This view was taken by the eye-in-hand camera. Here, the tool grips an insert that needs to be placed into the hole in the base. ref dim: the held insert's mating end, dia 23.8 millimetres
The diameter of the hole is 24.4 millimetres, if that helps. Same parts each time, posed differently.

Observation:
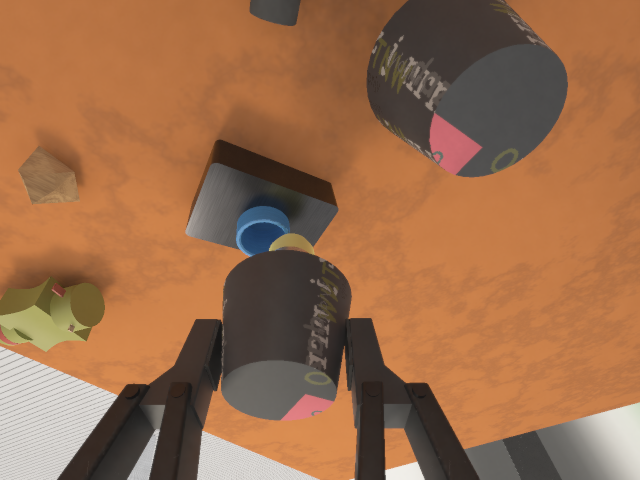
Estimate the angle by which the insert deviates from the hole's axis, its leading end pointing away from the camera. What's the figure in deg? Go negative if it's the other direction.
5
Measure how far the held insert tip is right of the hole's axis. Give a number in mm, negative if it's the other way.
15.0
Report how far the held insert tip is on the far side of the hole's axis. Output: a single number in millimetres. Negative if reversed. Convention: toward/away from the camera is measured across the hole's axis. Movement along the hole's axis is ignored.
2.3
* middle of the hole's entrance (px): (263, 240)
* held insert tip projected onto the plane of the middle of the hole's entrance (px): (291, 241)

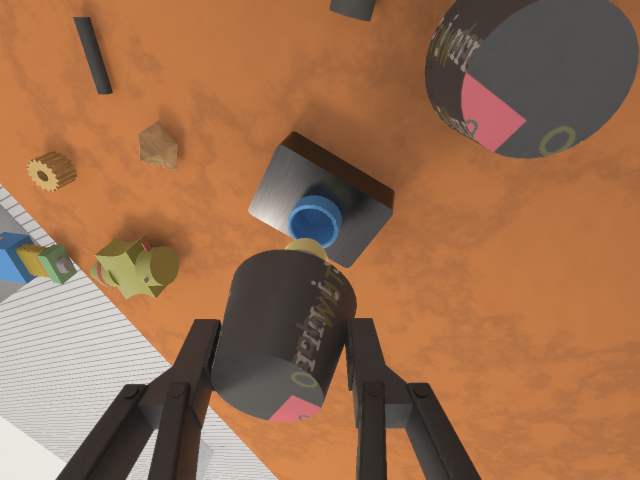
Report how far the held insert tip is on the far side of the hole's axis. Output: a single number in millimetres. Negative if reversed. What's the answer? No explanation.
8.1
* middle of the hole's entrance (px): (312, 228)
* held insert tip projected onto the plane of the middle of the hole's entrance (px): (311, 240)

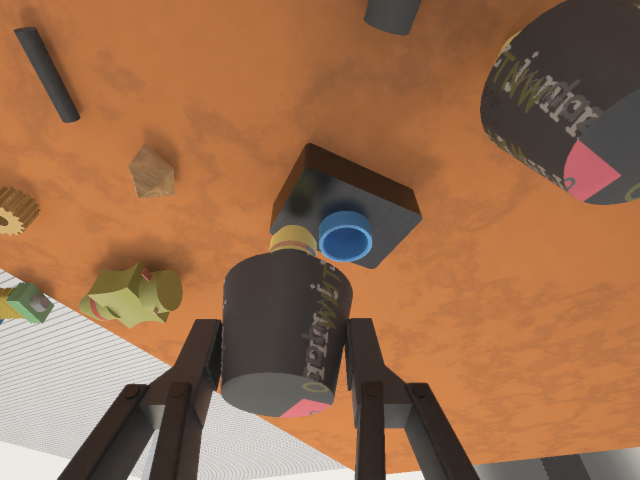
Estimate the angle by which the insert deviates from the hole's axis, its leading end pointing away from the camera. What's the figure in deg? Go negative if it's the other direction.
0
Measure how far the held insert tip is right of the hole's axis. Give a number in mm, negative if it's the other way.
-27.4
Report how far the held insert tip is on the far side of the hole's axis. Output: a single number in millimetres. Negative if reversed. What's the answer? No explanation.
-7.5
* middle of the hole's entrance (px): (345, 244)
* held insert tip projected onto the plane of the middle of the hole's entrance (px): (294, 235)

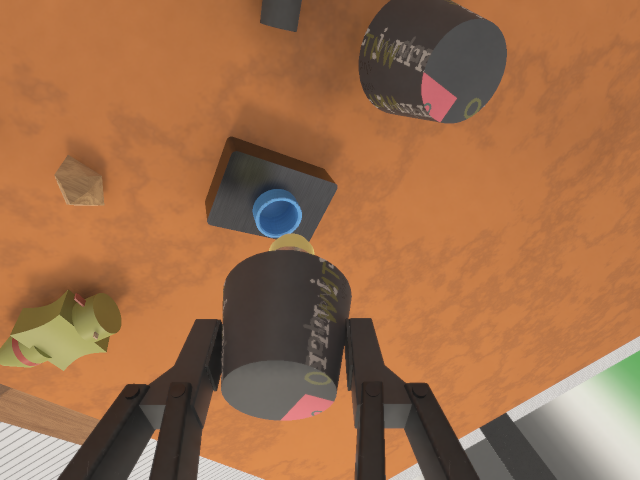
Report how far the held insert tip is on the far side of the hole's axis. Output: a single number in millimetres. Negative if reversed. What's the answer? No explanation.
-2.3
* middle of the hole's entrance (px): (279, 218)
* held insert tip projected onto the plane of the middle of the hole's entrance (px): (278, 215)

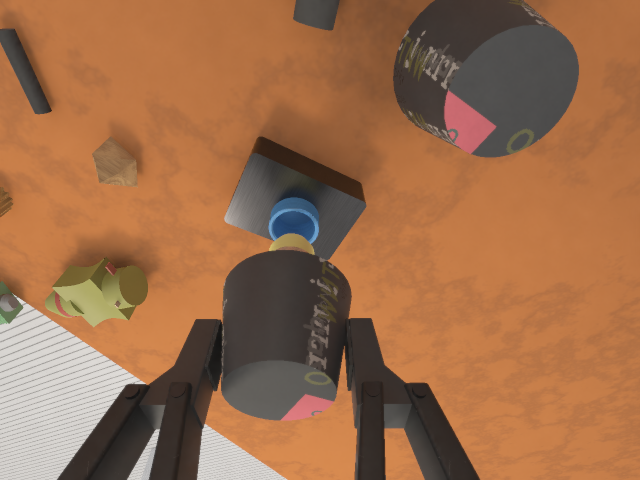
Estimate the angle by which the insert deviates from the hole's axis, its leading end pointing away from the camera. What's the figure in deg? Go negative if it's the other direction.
0
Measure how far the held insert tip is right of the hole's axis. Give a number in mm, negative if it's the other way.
0.0
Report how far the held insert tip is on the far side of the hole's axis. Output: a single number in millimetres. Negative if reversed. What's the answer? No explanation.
0.0
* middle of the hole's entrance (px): (293, 229)
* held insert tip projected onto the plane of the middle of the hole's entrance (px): (293, 229)
